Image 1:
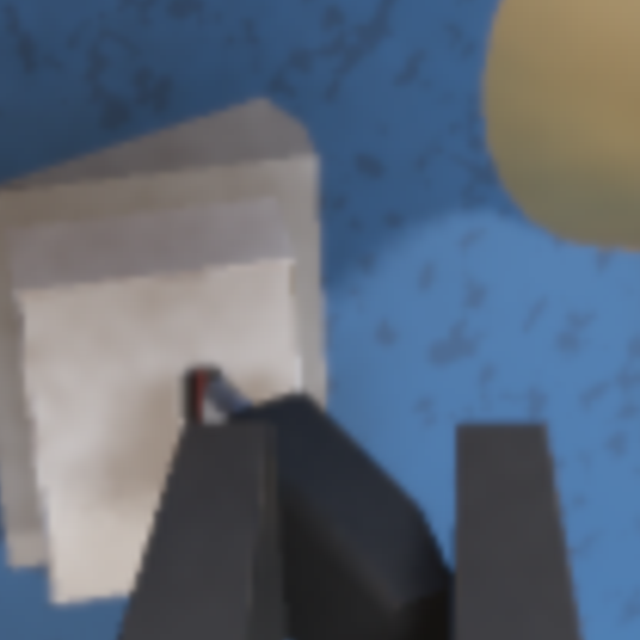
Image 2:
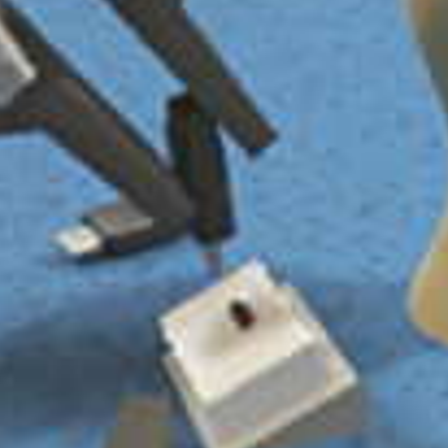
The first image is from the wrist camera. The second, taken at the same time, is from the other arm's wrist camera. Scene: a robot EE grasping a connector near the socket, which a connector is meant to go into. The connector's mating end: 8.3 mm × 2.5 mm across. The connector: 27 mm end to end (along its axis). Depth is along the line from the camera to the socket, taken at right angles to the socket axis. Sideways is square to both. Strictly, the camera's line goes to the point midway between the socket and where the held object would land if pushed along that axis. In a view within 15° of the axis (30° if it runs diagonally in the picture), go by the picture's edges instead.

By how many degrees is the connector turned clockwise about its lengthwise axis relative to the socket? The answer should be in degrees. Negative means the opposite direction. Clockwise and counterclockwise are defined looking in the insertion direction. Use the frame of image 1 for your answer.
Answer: 0
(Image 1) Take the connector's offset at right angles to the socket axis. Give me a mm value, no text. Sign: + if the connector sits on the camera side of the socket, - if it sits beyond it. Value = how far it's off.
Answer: 4.2
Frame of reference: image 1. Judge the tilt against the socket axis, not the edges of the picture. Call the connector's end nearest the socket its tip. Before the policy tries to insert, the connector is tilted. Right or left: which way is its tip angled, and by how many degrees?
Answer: Left, 18 degrees
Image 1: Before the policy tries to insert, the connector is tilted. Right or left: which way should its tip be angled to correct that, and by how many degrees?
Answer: Right, 18 degrees
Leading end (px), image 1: (221, 430)
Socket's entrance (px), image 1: (205, 419)
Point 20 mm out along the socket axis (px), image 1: (246, 596)
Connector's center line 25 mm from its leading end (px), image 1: (407, 637)
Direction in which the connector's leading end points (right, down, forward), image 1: [-0.51, -0.47, 0.72]
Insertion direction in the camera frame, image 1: [-0.22, -0.55, 0.81]
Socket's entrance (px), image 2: (242, 314)
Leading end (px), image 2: (214, 264)
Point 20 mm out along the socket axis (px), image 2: (185, 218)
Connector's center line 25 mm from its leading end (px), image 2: (190, 118)
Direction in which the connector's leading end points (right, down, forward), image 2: [0.07, 0.81, 0.59]
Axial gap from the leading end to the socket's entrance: 7.8 mm
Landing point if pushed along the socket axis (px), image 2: (235, 300)
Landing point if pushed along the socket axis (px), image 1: (206, 366)
